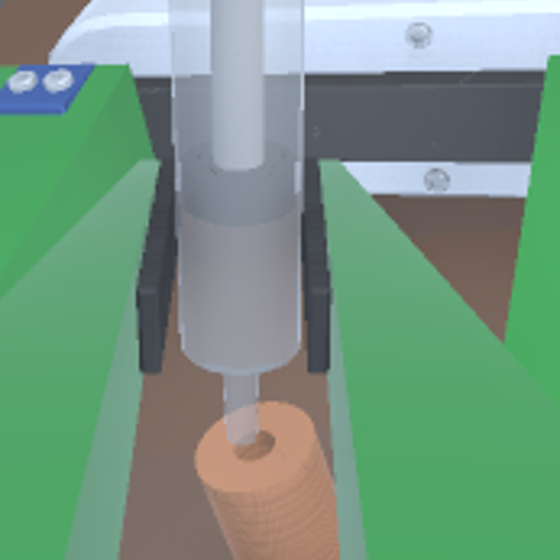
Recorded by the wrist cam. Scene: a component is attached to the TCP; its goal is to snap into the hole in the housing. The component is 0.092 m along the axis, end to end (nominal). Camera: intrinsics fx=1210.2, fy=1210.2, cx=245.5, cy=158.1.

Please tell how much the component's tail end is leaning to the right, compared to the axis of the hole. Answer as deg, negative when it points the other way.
17
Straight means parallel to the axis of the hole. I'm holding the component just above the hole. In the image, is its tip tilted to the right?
No
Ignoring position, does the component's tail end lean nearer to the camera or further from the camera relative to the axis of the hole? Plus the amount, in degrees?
1° further
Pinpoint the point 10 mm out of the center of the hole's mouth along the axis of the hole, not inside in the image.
(235, 395)
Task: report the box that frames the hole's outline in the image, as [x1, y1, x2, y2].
[233, 430, 275, 461]
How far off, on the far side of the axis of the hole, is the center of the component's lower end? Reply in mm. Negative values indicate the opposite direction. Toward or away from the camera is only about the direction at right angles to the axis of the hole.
1.0
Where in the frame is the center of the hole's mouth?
(254, 445)
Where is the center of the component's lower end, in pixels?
(241, 436)
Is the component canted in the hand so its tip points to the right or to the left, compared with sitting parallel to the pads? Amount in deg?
0°
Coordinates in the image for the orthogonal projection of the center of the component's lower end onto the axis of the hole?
(251, 437)
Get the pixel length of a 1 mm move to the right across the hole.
6.7
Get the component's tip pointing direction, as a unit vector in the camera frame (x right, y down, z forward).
[0.01, 0.91, 0.41]
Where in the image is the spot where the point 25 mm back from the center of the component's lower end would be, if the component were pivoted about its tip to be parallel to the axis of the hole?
(190, 306)
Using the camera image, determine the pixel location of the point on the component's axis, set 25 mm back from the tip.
(239, 291)
